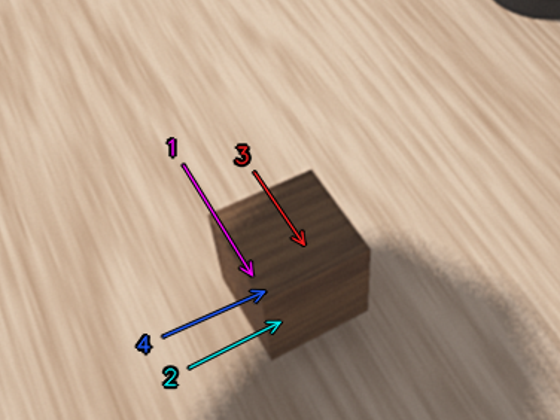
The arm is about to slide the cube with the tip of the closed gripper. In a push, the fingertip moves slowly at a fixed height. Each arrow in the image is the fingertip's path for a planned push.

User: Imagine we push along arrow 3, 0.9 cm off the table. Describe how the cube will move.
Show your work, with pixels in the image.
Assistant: The push goes from [254, 172] to [303, 244].
In the image, it goes mostly down.
The center of mass is at [291, 264]. Projected to the push's height, it's at [293, 281].
The push's line passes right of the center of mass.
Pushing down, right of the center of mass, turns it clockwise.
Answer: It slides, and turns clockwise by about 20° (seen from above).
